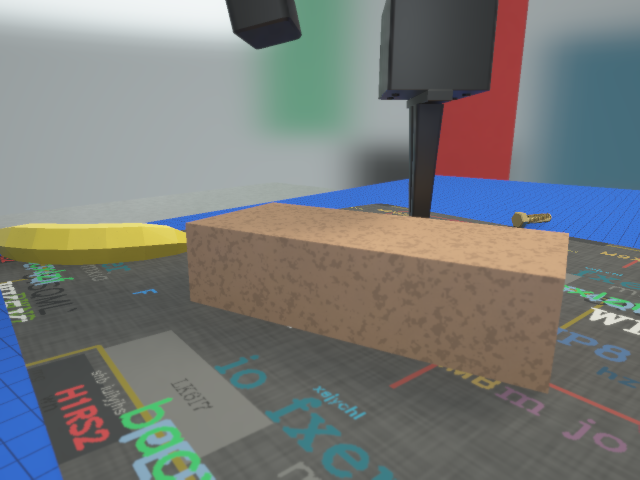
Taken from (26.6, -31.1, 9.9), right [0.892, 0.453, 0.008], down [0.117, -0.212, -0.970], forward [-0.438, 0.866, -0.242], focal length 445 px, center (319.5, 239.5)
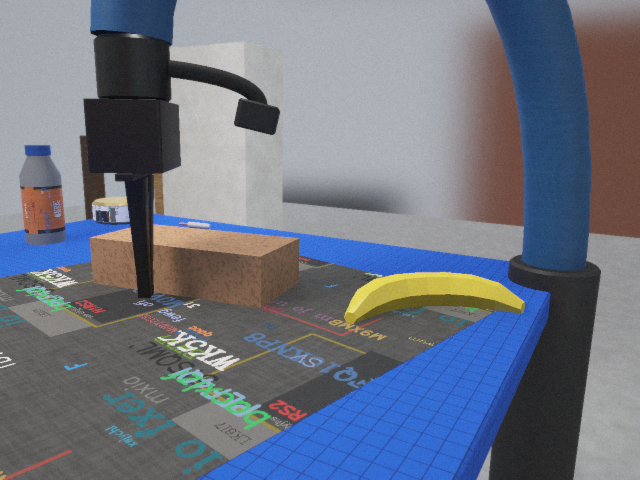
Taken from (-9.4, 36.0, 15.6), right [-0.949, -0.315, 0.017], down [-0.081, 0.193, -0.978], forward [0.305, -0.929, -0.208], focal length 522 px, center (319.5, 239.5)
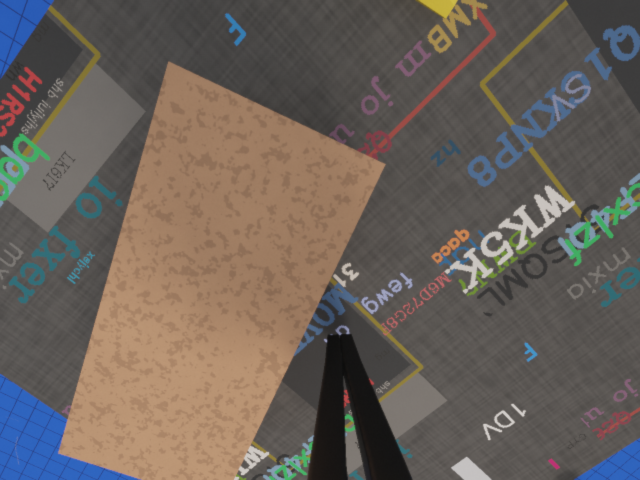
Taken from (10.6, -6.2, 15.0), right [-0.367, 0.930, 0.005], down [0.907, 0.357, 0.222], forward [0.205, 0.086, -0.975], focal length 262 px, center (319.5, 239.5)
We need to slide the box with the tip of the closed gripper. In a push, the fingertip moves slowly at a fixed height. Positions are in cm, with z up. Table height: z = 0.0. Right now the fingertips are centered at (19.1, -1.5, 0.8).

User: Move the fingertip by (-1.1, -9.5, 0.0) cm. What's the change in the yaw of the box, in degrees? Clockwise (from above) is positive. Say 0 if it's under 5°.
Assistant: 0

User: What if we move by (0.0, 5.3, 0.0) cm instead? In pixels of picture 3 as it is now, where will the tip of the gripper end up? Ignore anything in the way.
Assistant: (416, 368)
